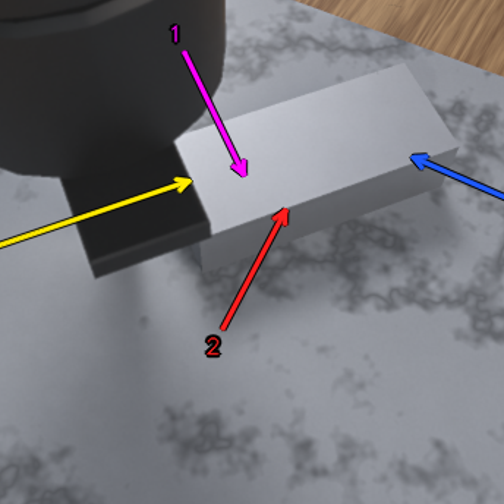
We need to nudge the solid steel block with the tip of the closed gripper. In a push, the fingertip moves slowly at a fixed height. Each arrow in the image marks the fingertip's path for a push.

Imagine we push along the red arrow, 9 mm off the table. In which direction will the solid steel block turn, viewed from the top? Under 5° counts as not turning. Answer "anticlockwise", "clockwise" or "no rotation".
clockwise
